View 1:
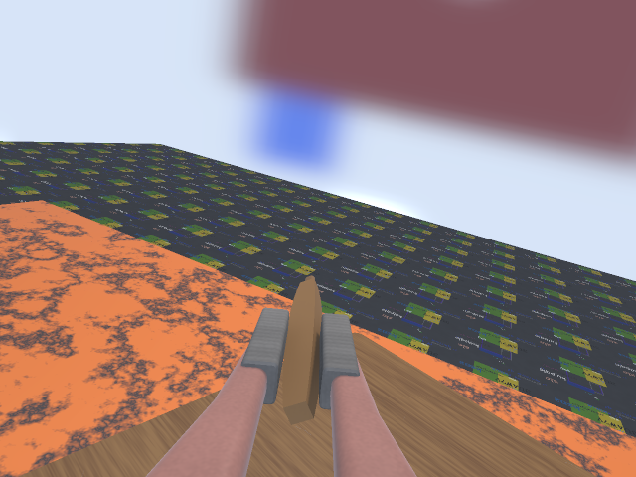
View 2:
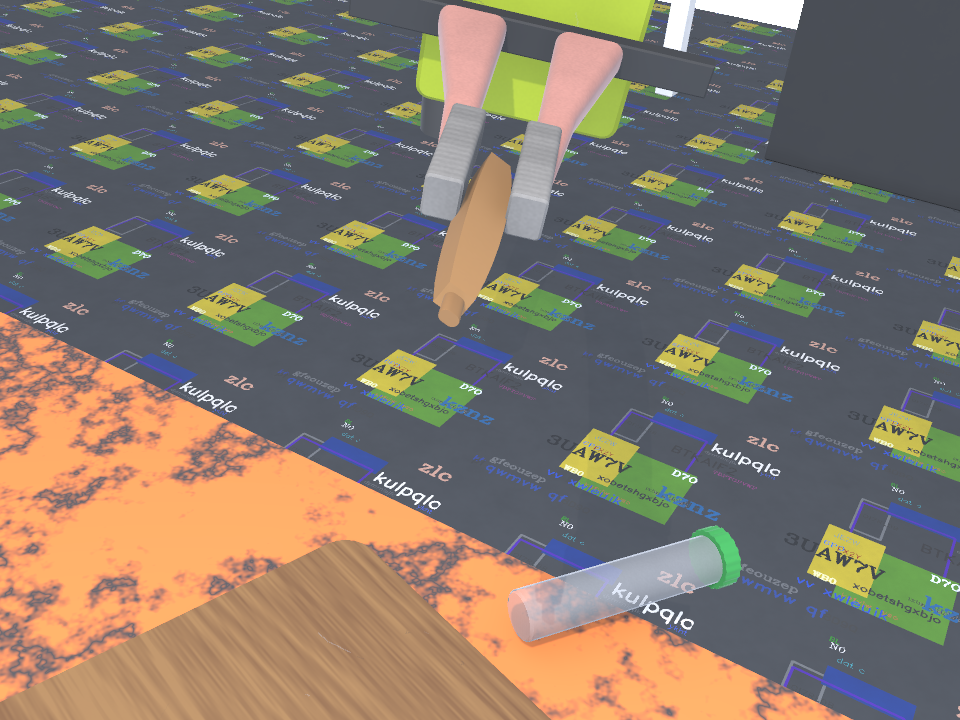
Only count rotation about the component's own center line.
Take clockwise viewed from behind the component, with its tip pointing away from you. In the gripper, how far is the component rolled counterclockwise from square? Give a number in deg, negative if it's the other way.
25
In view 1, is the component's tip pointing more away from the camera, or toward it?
Away
